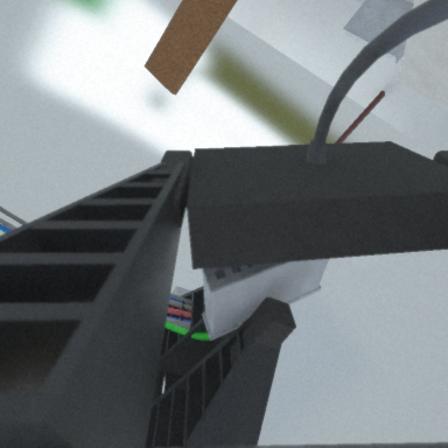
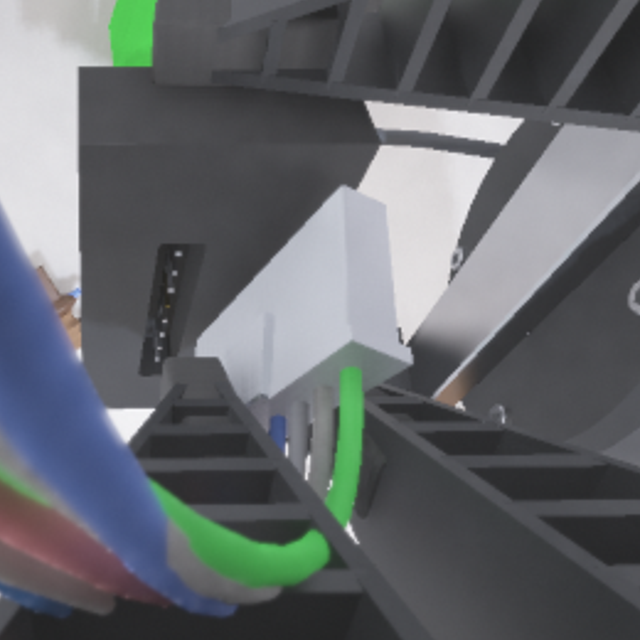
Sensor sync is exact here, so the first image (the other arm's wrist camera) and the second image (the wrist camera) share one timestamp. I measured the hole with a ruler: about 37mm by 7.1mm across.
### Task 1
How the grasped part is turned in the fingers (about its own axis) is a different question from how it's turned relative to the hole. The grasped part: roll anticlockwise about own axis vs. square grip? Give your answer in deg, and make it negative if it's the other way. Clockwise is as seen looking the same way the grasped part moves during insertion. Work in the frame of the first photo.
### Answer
-18.1
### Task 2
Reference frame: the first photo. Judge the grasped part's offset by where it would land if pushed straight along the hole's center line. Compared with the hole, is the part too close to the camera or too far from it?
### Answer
Too close
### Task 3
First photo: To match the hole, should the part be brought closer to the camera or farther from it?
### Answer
Farther
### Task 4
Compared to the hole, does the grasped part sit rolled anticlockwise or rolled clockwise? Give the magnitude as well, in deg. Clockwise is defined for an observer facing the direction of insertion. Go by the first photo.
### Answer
clockwise, 18.0 deg
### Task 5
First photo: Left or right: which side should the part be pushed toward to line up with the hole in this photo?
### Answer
right
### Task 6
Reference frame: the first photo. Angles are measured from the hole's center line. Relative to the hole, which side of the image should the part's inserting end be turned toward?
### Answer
Left
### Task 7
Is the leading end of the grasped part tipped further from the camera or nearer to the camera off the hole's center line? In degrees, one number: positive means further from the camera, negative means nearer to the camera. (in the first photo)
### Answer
-11.1
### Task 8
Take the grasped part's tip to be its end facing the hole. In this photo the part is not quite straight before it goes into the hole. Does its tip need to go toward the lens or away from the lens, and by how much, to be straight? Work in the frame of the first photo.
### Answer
Away from the lens, 11.1°
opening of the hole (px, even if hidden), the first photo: [309, 209]
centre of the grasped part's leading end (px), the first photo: [272, 254]
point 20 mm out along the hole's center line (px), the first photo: [303, 260]
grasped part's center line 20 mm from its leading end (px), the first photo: [265, 296]
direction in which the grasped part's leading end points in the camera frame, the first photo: [0.03, -0.81, -0.58]
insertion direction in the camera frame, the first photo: [0.00, -0.92, -0.40]
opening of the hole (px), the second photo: [166, 320]
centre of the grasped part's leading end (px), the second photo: [274, 284]
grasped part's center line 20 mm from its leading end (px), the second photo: [269, 399]
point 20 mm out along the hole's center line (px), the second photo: [177, 422]
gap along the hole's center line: 4 mm
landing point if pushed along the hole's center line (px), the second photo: [269, 261]
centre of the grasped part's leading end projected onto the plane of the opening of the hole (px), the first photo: [273, 241]
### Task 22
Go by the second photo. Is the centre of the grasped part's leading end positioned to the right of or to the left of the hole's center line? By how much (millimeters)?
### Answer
right, 17 mm
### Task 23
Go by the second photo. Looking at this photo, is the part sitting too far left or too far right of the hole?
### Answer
It's sitting too far right.
